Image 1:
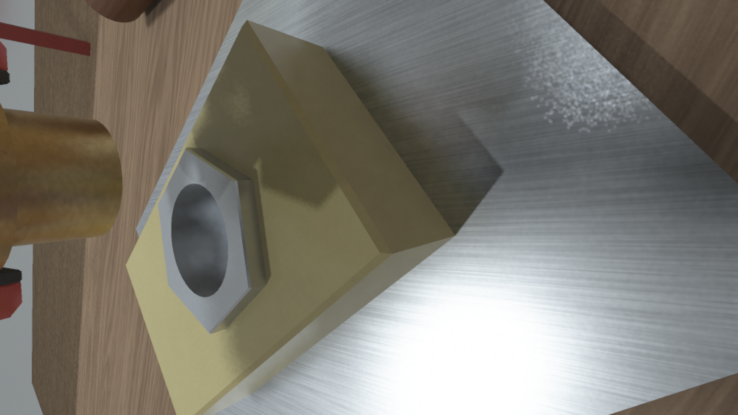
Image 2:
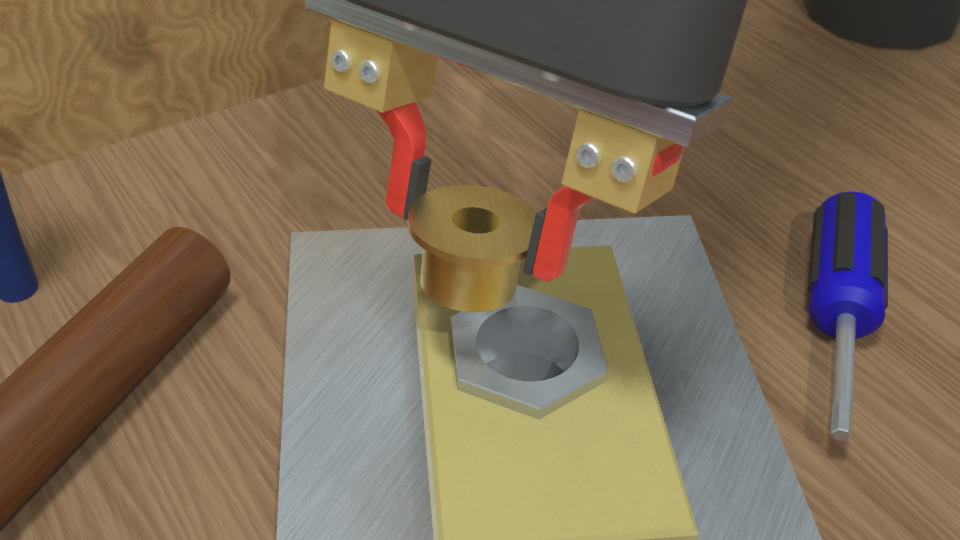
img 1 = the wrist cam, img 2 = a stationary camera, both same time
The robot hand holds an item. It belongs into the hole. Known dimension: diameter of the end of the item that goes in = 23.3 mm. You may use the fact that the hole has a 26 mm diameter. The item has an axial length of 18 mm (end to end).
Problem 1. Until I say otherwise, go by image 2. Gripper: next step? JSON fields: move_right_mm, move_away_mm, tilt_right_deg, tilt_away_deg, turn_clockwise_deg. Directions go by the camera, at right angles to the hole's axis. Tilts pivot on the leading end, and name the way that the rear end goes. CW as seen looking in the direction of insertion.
{"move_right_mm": 15.5, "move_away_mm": -1.8, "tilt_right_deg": -4, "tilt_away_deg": -8, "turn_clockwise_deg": 0}
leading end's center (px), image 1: [91, 178]
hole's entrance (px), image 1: [196, 240]
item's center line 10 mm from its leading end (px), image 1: [26, 178]
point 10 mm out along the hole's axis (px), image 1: [149, 247]
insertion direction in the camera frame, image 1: [0.63, -0.07, 0.78]
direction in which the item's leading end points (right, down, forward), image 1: [0.51, -0.06, 0.86]
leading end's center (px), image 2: [468, 282]
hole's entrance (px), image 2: [527, 342]
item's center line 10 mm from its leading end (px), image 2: [472, 248]
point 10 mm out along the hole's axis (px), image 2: [530, 314]
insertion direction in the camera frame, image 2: [-0.03, 0.73, 0.68]
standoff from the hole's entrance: 17.6 mm
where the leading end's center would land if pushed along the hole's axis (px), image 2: [466, 333]
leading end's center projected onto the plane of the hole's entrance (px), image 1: [180, 177]
